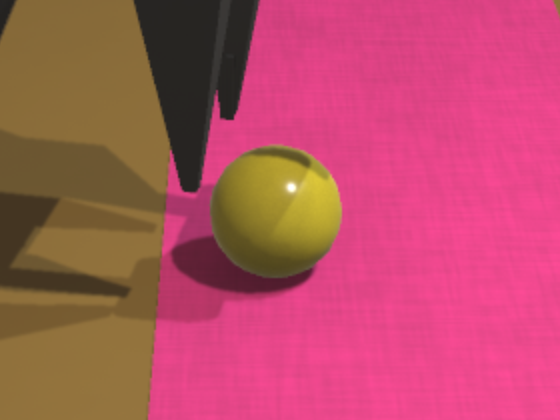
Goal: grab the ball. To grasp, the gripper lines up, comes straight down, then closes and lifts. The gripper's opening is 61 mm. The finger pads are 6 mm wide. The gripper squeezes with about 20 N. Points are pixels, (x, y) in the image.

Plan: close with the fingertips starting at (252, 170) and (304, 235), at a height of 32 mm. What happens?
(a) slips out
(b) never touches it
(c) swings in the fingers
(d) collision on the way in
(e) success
e
